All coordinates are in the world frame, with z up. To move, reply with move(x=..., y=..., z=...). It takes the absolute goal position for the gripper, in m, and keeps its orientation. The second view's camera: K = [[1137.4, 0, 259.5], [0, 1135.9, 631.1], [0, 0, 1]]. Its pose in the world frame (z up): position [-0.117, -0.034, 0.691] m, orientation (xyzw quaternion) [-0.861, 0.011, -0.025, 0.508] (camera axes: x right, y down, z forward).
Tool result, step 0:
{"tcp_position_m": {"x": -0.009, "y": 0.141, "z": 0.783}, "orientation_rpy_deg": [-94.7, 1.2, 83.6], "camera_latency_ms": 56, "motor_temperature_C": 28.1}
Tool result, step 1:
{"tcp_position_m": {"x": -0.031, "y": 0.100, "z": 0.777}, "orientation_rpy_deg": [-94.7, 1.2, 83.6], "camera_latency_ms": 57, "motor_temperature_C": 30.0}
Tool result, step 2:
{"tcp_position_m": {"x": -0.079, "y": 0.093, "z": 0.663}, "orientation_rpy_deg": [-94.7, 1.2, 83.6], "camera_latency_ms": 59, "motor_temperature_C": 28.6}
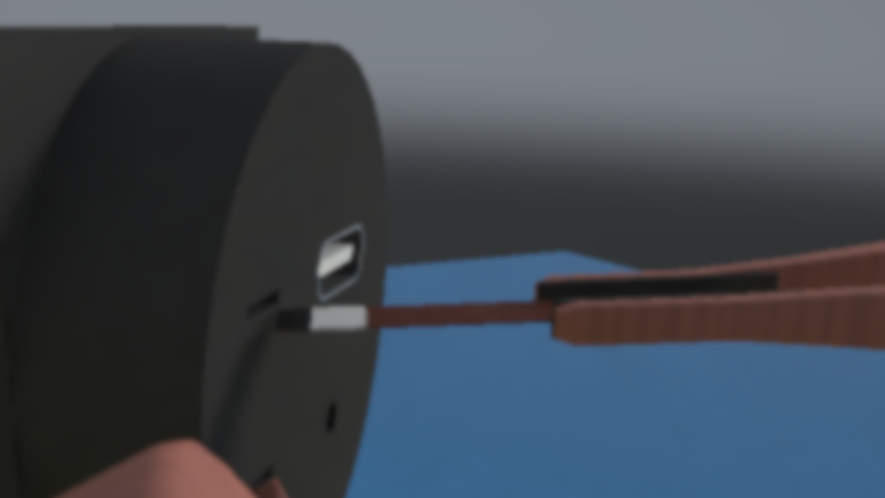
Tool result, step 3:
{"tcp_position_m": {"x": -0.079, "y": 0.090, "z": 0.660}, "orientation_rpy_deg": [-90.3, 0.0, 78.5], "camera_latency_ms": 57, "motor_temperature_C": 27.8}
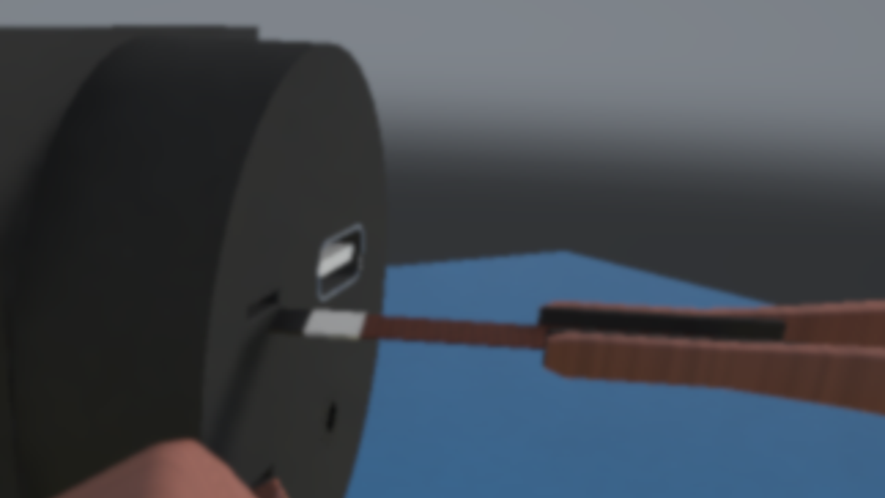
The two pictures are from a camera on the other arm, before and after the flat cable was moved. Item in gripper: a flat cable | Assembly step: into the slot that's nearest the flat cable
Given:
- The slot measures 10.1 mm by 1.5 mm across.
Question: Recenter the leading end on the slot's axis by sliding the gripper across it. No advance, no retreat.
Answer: move(x=-0.079, y=0.090, z=0.662)
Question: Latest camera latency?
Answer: 57 ms
